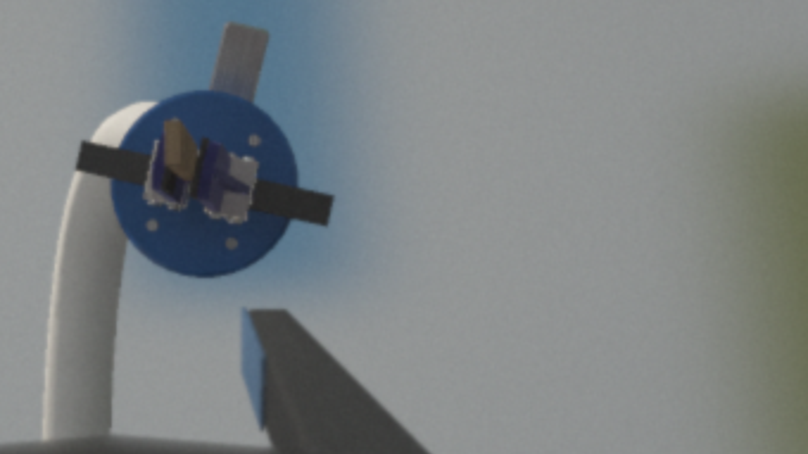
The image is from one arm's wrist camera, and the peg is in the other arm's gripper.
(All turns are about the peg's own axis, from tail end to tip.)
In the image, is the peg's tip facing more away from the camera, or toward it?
toward
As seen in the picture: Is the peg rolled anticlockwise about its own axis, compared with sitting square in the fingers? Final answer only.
yes
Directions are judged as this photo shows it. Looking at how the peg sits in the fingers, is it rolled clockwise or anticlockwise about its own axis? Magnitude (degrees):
anticlockwise, 14°
